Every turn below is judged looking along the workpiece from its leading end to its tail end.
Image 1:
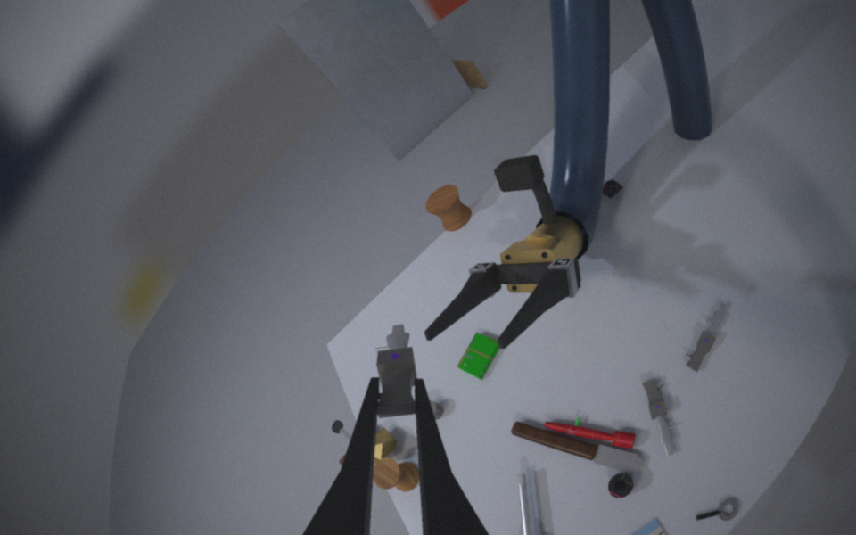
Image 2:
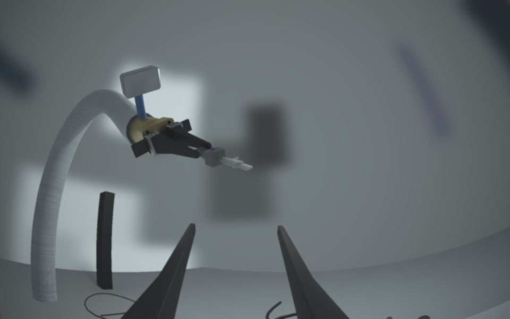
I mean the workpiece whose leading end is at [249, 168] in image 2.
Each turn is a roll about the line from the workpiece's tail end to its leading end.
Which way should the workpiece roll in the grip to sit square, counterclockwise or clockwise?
counterclockwise

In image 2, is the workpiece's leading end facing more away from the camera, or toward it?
toward
